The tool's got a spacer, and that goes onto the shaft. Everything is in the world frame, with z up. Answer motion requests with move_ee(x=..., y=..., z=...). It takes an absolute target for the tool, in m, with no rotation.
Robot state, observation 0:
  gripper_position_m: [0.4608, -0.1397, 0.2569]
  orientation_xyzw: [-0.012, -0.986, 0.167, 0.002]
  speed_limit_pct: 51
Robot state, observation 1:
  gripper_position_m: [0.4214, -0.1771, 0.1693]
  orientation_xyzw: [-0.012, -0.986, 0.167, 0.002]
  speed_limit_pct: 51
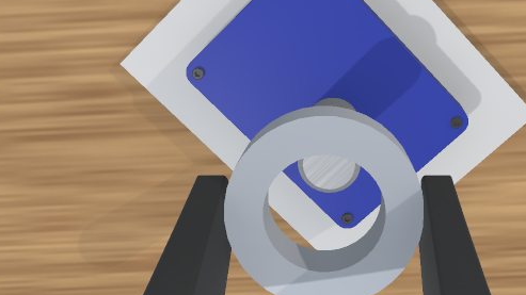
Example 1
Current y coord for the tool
-0.1771
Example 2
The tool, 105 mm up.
move_ee(x=0.4214, y=-0.1771, z=0.2743)
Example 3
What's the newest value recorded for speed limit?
51%
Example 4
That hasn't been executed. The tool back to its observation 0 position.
move_ee(x=0.4608, y=-0.1397, z=0.2569)
